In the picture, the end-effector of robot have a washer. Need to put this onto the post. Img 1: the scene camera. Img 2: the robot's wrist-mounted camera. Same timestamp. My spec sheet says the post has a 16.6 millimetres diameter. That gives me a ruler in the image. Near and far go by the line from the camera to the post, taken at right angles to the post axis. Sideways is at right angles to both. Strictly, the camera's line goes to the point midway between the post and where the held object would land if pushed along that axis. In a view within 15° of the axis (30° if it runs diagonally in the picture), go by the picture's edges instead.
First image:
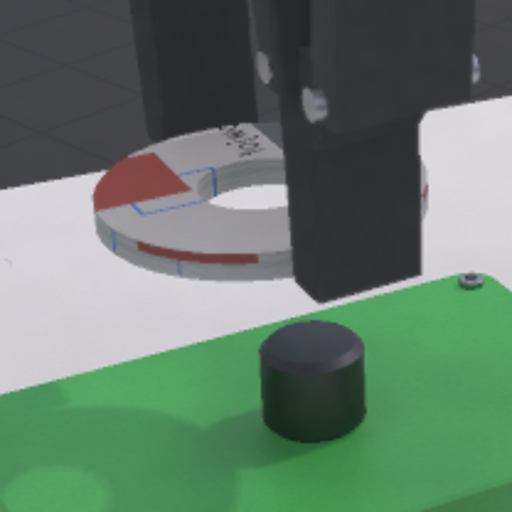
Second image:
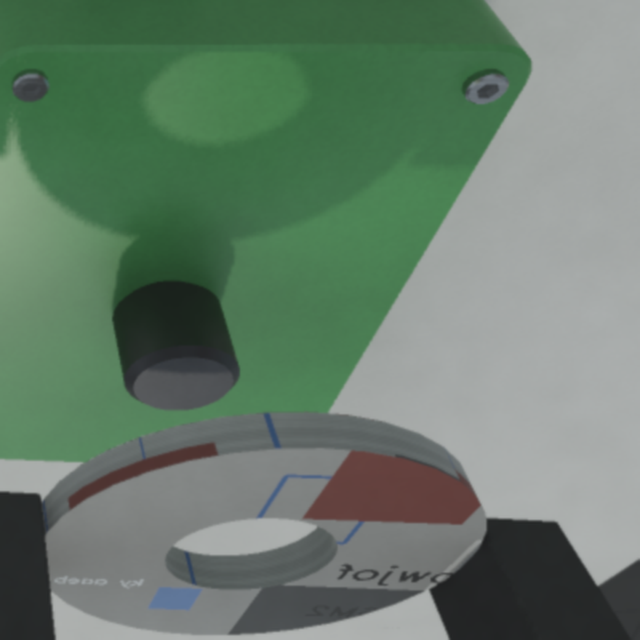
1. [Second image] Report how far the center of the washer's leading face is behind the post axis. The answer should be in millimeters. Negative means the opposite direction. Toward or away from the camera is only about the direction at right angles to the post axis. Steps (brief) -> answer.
The second image: leading end at [239, 520], post at [182, 385]
The first image: leading end at [263, 210], post at [311, 341]
Let g be the gap along the axis, d the offset away from the second image's camera, and s the offset to the right in the second image
s ≈ 2.8 mm
In the second image it looks 17.2 mm out along the axis: 0.84 g + 0.54 d - 0.01 s = 17.2
In the first image it looks -6.4 mm across the axis (right is positive): 0.73 d - 0.69 s = -6.4
Solving: g = 24.4 mm, d = -6.1 mm
=> -6.1
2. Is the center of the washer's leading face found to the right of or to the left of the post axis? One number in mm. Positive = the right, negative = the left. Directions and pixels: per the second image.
2.8
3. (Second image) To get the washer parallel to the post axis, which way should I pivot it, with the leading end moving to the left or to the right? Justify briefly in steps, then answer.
Leading end at [239, 520]
10 mm back along its center line: [263, 602]
If it were straight, that would be at [260, 602]
The difference has a component of 2.6 px to the right
At about 9.18 px/mm, that's 2.6 / 9.18 = 0.3 mm
Its back end leans asin(0.3 / 10) = 2° that way, so its leading end points to the left
=> right
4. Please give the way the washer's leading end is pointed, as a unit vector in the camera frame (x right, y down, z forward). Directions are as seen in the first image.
[0.02, 0.93, 0.35]
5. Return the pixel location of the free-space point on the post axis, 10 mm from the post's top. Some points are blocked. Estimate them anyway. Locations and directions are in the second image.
[197, 445]
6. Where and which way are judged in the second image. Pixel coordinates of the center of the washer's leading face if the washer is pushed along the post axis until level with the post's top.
[197, 359]
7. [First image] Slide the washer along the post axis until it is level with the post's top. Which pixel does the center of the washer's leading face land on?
[270, 350]
